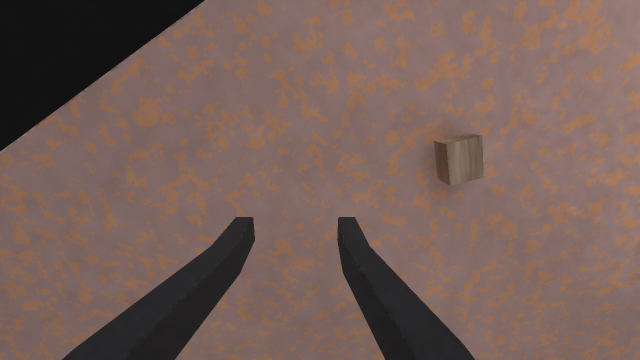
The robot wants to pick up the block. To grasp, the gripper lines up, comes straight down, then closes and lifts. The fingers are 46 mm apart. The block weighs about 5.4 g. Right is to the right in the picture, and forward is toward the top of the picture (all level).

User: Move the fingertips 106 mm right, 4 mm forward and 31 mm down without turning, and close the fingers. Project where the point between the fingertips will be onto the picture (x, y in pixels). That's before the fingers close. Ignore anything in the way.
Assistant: [455, 199]

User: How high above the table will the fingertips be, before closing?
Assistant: 9 mm

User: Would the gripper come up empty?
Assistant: Yes

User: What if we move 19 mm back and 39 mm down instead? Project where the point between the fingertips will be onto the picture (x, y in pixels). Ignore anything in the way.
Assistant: [301, 225]
